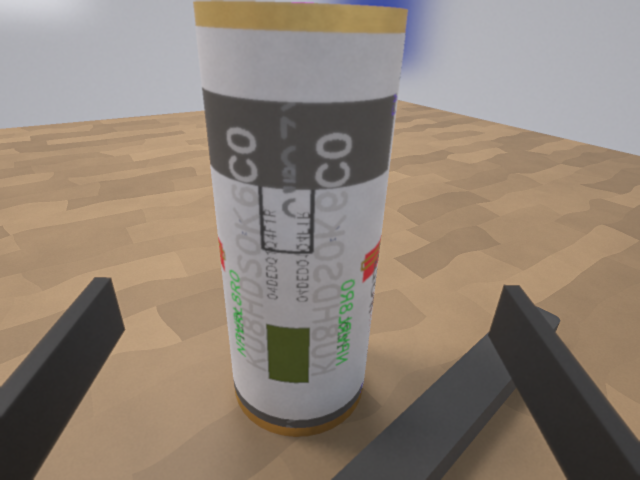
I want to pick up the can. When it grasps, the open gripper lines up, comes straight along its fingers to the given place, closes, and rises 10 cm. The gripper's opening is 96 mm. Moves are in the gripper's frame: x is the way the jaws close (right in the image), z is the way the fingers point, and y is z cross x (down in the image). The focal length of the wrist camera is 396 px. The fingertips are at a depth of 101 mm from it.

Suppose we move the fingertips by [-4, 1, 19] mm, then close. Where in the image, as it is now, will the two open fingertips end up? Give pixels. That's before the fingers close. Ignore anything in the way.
[134, 266] and [455, 272]

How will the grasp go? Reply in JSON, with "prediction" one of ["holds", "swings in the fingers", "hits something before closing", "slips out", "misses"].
{"prediction": "slips out"}

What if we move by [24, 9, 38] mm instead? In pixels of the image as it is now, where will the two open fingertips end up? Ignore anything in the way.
[241, 255] and [512, 260]

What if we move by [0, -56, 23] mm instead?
[110, 53] and [513, 66]

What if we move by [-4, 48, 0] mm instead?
[140, 425] and [446, 428]

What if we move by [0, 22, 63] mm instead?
[195, 250] and [423, 255]

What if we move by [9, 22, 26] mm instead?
[192, 307] and [474, 312]

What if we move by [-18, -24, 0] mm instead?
[15, 216] and [443, 226]

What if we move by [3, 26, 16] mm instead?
[169, 338] and [466, 343]
